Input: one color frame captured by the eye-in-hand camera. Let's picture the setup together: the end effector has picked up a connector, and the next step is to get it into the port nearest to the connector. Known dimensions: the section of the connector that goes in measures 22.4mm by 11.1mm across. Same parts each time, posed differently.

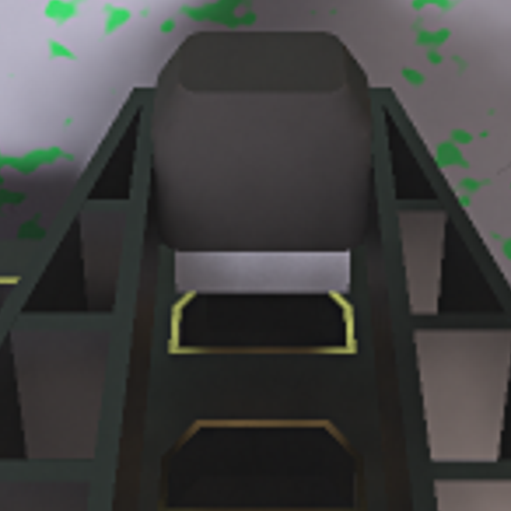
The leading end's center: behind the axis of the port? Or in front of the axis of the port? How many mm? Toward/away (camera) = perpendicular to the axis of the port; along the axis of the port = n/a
0.0 mm

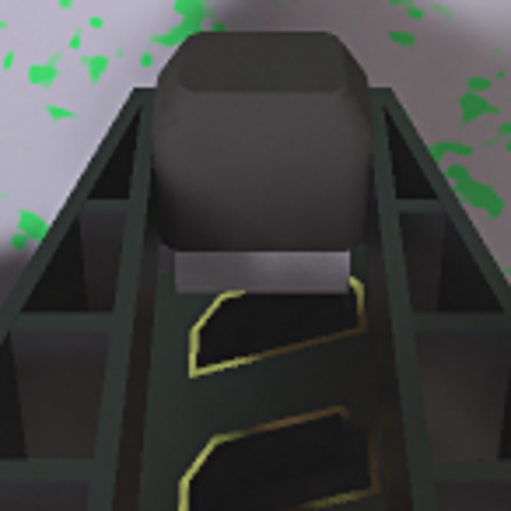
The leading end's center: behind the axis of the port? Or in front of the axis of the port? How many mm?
Behind, 2.0 mm

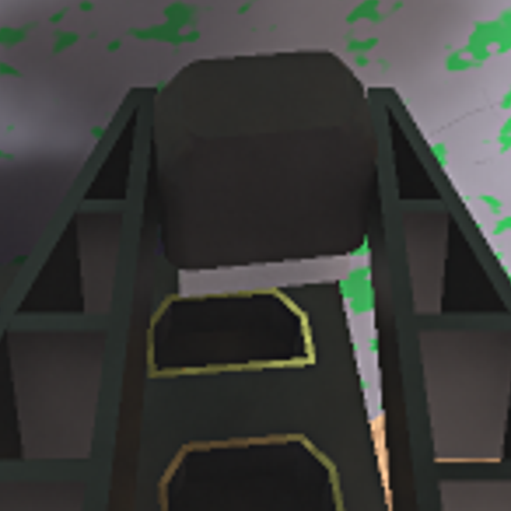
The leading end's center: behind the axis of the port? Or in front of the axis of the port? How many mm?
In front, 3.6 mm

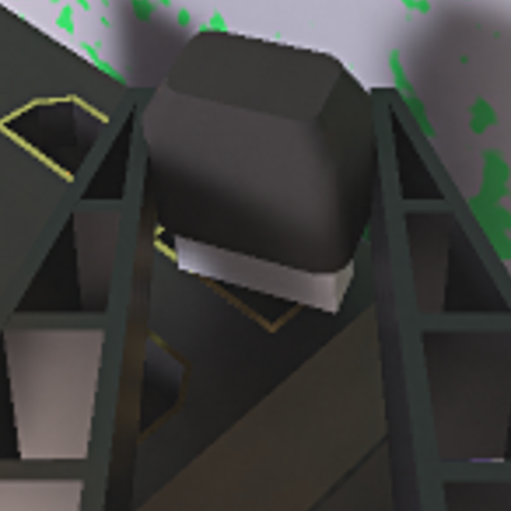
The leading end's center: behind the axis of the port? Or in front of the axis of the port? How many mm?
In front, 3.5 mm
